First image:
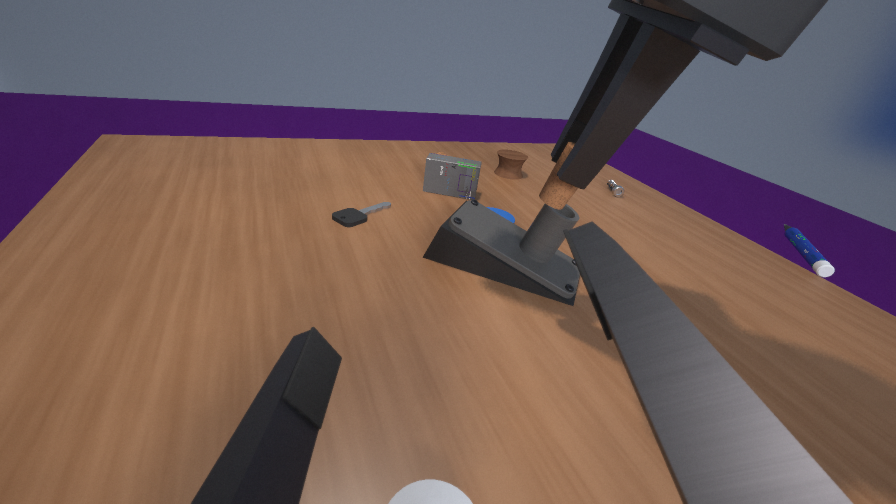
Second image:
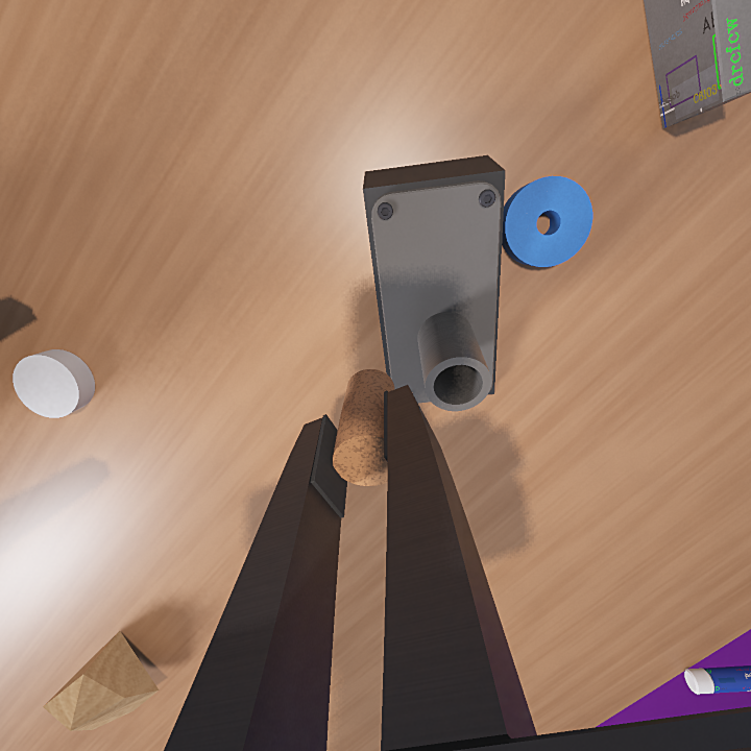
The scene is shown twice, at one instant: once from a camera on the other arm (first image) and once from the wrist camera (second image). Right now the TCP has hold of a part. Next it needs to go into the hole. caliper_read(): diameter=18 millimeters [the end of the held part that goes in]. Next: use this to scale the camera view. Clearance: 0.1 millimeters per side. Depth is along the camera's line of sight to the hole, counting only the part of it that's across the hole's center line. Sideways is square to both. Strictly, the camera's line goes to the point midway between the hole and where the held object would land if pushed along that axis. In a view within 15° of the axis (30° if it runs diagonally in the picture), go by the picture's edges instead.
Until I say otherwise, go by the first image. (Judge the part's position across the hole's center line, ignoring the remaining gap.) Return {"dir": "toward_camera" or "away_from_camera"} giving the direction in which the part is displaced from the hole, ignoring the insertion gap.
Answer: {"dir": "toward_camera"}
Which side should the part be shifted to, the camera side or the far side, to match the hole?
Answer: The far side, 31.6 mm.
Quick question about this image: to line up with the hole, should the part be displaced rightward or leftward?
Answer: It should be displaced rightward.
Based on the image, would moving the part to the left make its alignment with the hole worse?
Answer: Yes
